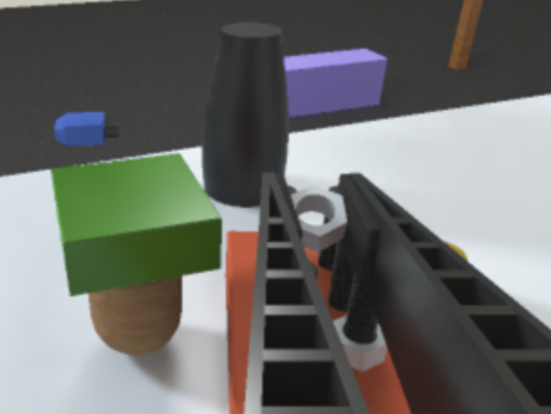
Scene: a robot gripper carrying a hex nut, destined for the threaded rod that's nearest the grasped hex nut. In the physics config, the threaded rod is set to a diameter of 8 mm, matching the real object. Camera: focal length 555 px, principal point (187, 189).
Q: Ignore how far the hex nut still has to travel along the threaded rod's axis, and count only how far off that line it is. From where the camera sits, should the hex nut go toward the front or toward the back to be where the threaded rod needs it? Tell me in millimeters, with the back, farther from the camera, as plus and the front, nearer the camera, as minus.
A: -2.5 mm
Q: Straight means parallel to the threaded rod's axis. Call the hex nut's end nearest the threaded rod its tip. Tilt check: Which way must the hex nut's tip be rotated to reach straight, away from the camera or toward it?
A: The tip must be rotated 22° toward the camera.
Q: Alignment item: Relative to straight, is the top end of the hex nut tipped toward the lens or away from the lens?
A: The top end is tipped 22° toward the lens.
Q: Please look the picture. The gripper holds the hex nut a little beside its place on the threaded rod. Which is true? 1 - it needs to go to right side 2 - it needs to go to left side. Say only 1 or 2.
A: 2
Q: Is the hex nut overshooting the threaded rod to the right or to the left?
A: right
